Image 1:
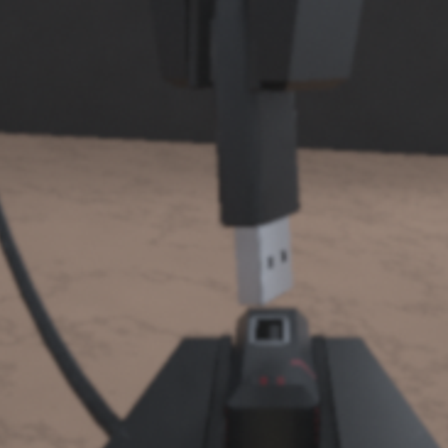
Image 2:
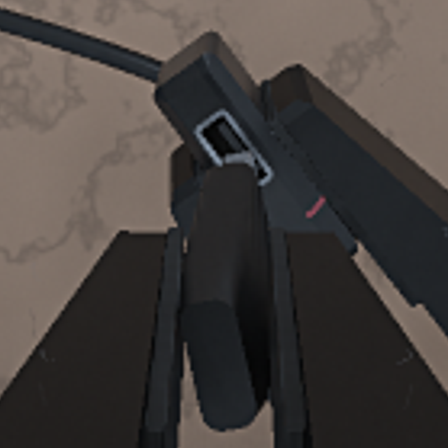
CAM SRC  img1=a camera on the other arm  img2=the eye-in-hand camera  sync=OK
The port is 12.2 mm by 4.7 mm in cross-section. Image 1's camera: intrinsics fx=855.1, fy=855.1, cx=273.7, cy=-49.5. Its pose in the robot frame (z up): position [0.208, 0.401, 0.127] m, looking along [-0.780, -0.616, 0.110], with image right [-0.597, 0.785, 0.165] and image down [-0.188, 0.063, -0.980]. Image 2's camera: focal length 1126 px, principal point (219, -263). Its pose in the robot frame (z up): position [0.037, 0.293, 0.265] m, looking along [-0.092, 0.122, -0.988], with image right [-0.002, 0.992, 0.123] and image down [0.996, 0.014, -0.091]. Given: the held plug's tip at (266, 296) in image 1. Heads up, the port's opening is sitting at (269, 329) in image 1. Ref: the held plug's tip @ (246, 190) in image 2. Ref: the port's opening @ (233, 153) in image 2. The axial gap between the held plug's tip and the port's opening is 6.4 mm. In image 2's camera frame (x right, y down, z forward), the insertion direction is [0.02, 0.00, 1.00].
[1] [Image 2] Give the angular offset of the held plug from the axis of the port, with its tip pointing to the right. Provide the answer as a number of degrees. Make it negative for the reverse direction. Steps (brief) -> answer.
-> Tip at (246, 190)
30 mm back along its center line: (231, 285)
If it were straight, that would be at (248, 284)
The difference has a component of 17.3 px to the left
At about 7.82 px/mm, that's 17.3 / 7.82 = 2.2 mm
Its back end leans asin(2.2 / 30) = 4° that way, so its tip points to the right
=> 4

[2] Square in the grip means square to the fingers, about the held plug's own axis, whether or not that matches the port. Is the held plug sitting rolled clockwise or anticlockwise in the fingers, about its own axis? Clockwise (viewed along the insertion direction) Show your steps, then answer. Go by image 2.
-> Across its tip, its midline runs from (232, 193) to (261, 188)
Square in the fingers, that would run from (232, 190) to (261, 191)
So it's rolled about 13° anticlockwise
=> anticlockwise

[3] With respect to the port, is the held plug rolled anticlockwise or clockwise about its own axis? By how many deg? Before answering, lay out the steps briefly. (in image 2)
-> Across its tip, its midline runs from (232, 193) to (261, 188)
Matched to the port, that would run from (235, 199) to (258, 182)
So it's rolled about 24° clockwise
=> clockwise, 24°

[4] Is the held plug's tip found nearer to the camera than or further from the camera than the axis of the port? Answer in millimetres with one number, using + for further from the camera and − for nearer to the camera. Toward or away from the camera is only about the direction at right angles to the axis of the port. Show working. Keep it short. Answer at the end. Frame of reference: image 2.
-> Image 2: tip at (246, 190), port at (233, 153)
Image 1: tip at (266, 296), port at (269, 329)
Let g be the gap along the axis, d the offset away from image 2's camera, and s the offset to the right in image 2
s ≈ 2.0 mm
In image 2 it looks 5.5 mm out along the axis: 0.35 g + 0.94 d - 0.01 s = 5.5
In image 1 it looks 5.0 mm out along the axis: 0.96 g - 0.23 d - 0.17 s = 5.0
Solving: g = 6.4 mm, d = 3.5 mm
=> 3.5
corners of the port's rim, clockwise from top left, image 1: (255, 318), (283, 318), (284, 342), (254, 342)
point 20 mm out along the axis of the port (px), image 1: (269, 204)
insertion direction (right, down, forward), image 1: [0.00, 0.99, -0.12]
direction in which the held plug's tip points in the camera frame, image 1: [0.06, 0.98, -0.16]
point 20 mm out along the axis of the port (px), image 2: (233, 204)
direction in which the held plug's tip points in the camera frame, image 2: [0.09, 0.00, 1.00]
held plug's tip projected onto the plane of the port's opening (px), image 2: (246, 174)
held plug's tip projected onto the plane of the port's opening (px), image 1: (266, 337)
